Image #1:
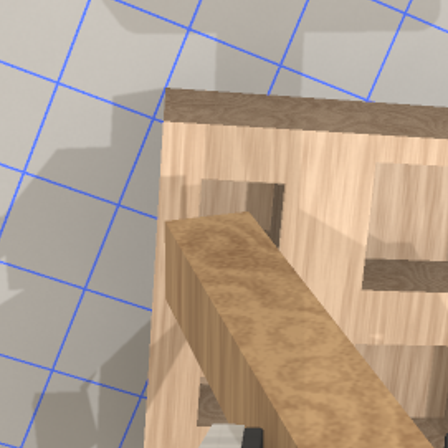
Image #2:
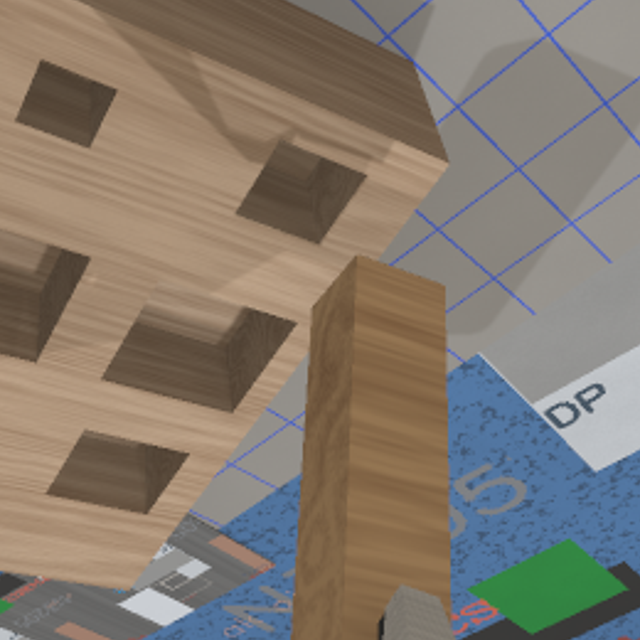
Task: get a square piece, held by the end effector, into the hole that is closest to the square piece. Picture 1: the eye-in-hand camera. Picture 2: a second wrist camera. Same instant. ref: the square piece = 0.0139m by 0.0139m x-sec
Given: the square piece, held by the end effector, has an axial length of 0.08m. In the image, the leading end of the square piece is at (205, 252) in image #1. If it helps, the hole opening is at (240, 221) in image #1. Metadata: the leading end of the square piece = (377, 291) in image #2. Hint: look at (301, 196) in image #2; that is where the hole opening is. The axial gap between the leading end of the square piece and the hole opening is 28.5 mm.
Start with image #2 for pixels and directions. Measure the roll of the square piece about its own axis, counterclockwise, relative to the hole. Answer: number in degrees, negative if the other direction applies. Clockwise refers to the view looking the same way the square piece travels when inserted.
4.4

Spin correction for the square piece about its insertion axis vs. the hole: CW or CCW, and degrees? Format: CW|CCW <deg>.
CW 4.4

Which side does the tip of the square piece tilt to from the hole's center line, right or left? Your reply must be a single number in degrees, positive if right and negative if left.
12.1

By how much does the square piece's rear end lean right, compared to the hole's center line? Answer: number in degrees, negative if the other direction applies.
-12.1

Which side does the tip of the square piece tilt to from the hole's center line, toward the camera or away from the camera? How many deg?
toward, 8.5°

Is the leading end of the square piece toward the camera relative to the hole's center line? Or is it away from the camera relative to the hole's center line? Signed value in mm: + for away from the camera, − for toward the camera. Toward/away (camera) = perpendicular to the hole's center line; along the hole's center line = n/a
-3.1

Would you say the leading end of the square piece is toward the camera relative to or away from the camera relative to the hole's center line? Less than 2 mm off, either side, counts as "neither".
toward
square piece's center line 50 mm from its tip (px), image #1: (313, 422)
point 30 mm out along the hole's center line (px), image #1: (250, 281)
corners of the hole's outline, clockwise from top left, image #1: (202, 180), (284, 184), (277, 261), (196, 258)
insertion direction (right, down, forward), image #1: [-0.18, -0.26, 0.95]
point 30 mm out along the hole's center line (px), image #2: (326, 326)
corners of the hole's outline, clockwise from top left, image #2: (281, 141), (367, 176), (319, 245), (235, 215)
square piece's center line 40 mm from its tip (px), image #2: (371, 555)
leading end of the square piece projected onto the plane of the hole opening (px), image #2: (347, 169)
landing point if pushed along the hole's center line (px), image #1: (202, 199)

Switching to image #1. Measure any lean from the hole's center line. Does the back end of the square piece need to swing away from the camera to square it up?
No

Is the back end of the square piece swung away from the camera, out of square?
Yes

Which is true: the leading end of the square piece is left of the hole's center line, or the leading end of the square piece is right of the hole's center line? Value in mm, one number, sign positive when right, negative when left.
-6.7

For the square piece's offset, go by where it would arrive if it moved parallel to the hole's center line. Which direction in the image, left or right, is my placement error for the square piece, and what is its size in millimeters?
Left, 6.7 mm
